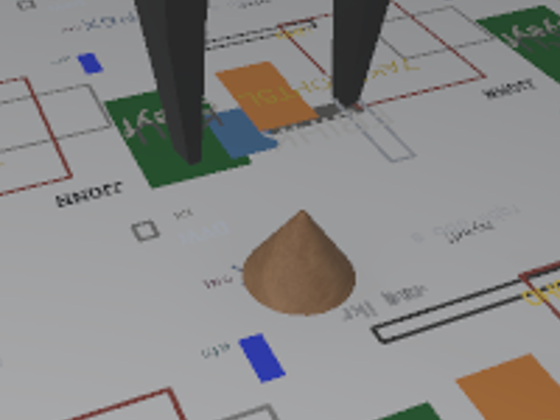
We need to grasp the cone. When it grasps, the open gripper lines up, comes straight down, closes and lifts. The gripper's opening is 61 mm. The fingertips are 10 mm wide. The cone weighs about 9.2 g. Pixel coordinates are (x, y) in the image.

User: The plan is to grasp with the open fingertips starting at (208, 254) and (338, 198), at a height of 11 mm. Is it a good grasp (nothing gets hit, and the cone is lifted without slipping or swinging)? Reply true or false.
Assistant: false
